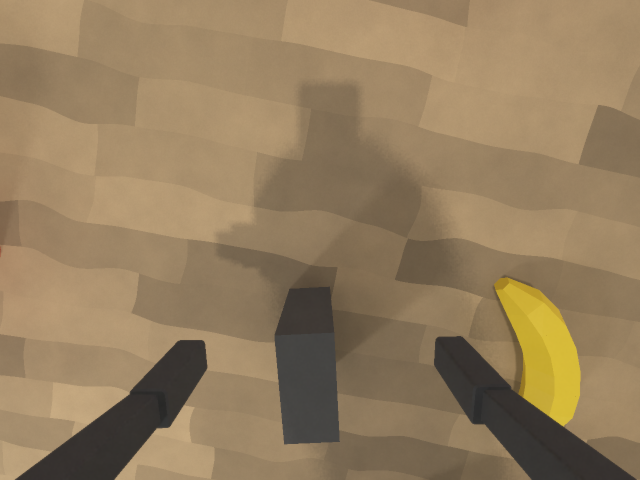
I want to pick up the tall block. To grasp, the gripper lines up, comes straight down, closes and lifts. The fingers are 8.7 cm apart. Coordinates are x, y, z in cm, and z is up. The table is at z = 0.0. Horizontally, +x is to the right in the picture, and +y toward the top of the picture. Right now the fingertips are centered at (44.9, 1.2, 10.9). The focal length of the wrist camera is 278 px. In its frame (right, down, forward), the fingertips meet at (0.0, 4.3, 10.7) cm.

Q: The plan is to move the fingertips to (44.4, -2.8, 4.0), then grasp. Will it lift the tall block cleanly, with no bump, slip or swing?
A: Yes

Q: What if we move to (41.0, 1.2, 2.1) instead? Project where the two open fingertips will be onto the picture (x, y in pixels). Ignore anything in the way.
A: (202, 281) and (327, 279)

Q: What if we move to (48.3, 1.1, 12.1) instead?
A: (291, 378) and (548, 375)

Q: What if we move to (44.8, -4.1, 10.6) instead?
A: (215, 464) and (418, 462)

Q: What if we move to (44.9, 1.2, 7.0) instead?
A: (237, 311) and (404, 308)

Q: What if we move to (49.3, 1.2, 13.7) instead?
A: (322, 410) and (629, 407)

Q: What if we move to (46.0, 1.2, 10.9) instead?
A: (234, 354) and (461, 351)

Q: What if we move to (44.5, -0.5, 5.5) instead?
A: (239, 329) and (387, 327)

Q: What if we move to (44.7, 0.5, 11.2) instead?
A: (199, 377) and (430, 374)
